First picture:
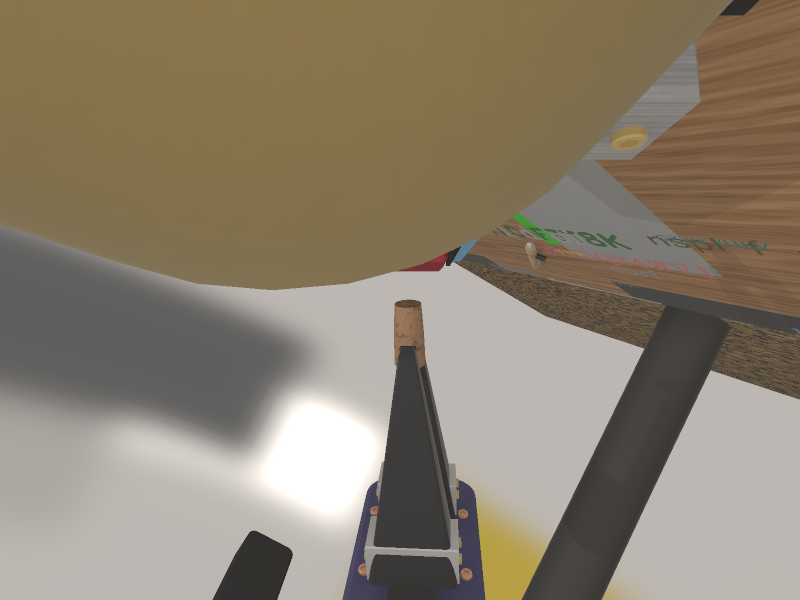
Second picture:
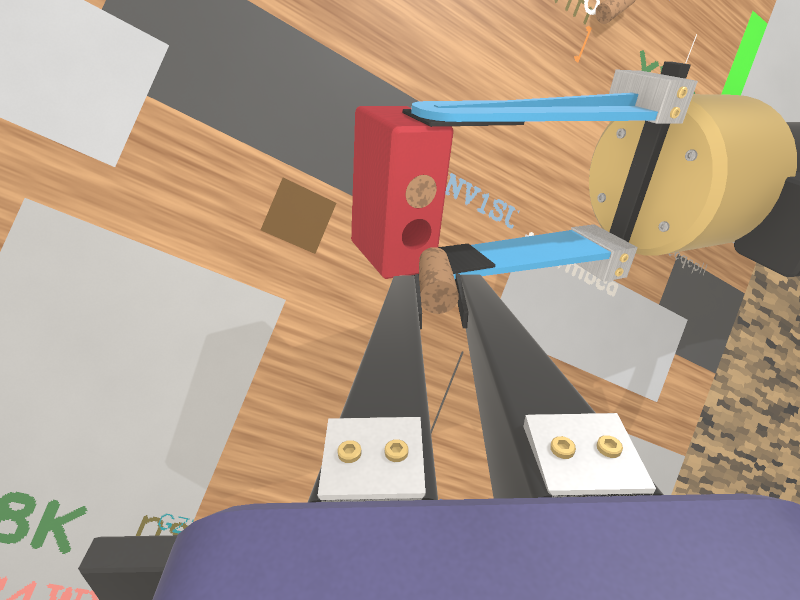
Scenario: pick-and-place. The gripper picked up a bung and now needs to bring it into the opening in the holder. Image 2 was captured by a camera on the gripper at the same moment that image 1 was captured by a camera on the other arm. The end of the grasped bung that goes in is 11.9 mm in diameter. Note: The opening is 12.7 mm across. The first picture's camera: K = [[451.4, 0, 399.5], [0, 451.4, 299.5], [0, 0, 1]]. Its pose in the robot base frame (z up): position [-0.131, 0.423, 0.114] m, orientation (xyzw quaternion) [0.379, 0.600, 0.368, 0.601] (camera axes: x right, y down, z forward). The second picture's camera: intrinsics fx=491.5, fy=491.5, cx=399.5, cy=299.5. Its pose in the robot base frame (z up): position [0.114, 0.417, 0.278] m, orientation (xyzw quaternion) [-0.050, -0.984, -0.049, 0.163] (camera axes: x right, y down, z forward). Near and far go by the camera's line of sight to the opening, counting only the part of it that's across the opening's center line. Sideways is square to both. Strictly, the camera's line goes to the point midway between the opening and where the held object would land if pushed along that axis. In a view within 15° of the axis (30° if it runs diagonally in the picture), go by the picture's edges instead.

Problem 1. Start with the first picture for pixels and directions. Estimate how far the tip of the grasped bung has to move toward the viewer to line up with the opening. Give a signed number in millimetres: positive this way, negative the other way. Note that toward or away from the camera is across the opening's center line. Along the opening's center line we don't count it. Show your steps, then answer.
The first picture: leading end at [407, 303], opening at [397, 266]
The second picture: leading end at [433, 260], opening at [416, 234]
Let g be the gap along the axis, d the offset away from the first picture's camera, and s the offset to the right in the first picture
s ≈ 3.9 mm
In the first picture it looks 14.3 mm out along the axis: 0.98 g + 0.19 d = 14.3
In the second picture it looks 10.7 mm out along the axis: 0.6 g - 0.6 d + 0.53 s = 10.7
Solving: g = 14.6 mm, d = 0.2 mm
Final answer: +0.2
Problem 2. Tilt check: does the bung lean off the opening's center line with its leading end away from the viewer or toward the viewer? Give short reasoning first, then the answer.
If it were straight, the bung would be seen about 84° from end-on
It's seen about 108° from end-on
Its rear end leans 108 - 84 = 24° away from the viewer, so its leading end points toward the viewer
Final answer: Toward
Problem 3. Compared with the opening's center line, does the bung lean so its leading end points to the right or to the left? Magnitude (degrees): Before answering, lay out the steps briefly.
Leading end at [407, 303]
10 mm back along its center line: [408, 327]
If it were straight, that would be at [407, 329]
The difference has a component of 1.0 px to the right
At about 2.57 px/mm, that's 1.0 / 2.57 = 0.4 mm
Its rear end leans asin(0.4 / 10) = 2° that way, so its leading end points to the left
Final answer: Left, 2°
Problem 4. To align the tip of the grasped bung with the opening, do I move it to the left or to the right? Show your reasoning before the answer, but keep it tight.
Leading end at [407, 303], opening at [397, 266]
Gap along the axis ≈ 14.5 mm
Pushed straight in, it lands at [407, 266]
Its miss has a component of 9.9 px to the right
Scale that way ≈ 2.56 px/mm
Offset = 9.9 / 2.56 = 3.9 mm
Final answer: Left
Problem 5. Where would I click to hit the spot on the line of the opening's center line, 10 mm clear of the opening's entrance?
[397, 292]
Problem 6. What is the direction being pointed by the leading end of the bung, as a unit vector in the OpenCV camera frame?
[-0.04, -0.95, -0.30]
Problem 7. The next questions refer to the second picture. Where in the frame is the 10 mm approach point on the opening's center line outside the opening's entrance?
[428, 245]
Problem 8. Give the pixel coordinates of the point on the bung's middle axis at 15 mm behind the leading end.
[436, 281]
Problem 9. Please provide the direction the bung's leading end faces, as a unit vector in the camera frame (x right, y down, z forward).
[-0.02, -0.55, 0.83]
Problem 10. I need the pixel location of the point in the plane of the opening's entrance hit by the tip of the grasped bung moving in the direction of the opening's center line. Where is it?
[415, 243]
